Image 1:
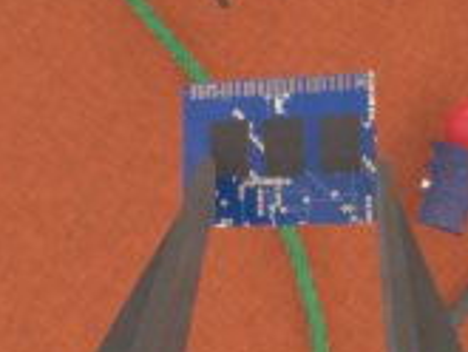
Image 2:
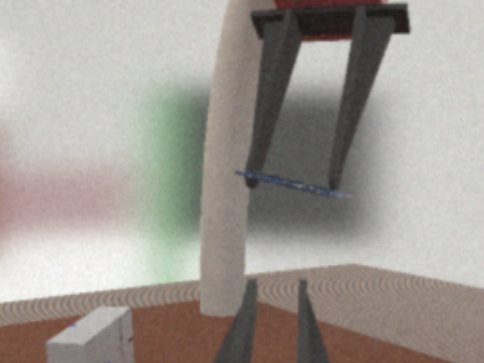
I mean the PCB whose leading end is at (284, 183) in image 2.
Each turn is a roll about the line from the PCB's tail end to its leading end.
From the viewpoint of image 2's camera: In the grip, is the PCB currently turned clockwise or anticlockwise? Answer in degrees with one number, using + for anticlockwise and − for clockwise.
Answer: -11.8

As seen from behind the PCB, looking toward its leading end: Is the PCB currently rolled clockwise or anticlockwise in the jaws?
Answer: anticlockwise
